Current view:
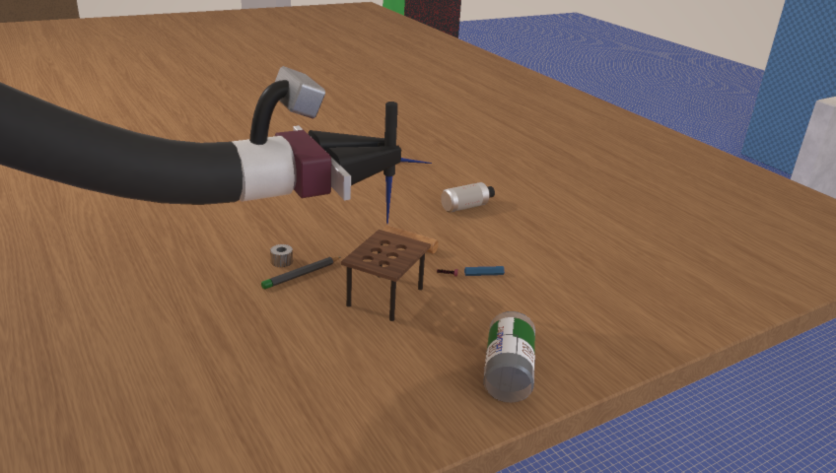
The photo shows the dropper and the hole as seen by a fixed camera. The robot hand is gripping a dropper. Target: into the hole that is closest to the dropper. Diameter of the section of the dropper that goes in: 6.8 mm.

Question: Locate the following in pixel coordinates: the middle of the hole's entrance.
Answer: (384, 242)
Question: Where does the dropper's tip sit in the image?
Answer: (387, 223)
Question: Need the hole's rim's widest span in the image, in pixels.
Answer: 12 px
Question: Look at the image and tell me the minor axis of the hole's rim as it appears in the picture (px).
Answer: 6 px
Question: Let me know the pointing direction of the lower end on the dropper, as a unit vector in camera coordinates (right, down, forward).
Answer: [-0.06, 0.88, 0.48]
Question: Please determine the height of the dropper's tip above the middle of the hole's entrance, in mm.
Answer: 20.5 mm
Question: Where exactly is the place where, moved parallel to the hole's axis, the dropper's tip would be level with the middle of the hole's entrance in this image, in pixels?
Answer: (386, 242)
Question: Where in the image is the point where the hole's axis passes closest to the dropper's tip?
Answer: (385, 224)
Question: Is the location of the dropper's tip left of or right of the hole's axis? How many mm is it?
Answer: Right, 1.7 mm
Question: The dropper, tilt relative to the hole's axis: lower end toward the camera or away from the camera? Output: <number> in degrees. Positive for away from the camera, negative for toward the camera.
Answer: 0
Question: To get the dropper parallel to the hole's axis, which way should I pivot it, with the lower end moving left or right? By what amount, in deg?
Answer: 0°
